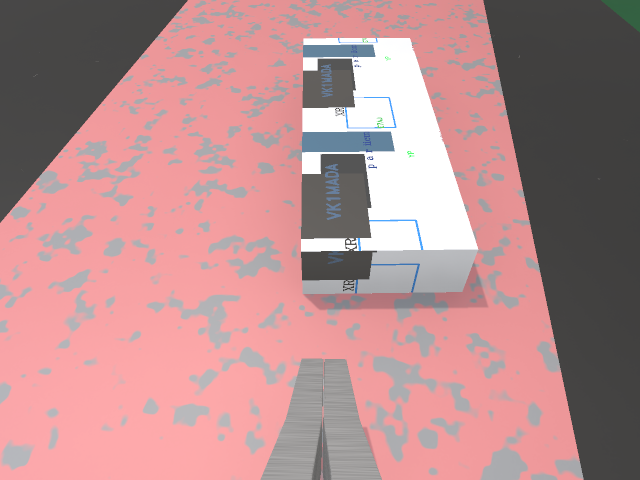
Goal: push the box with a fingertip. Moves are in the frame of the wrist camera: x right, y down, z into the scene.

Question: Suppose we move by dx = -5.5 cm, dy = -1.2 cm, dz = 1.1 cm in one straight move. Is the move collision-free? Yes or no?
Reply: Yes

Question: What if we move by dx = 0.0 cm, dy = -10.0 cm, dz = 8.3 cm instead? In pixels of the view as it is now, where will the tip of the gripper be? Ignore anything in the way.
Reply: (322, 114)

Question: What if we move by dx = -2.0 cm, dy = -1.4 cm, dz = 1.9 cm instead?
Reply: (262, 322)

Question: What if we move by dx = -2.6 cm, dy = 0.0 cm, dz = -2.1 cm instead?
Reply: (219, 405)

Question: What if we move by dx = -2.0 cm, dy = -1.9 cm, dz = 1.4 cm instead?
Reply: (259, 308)
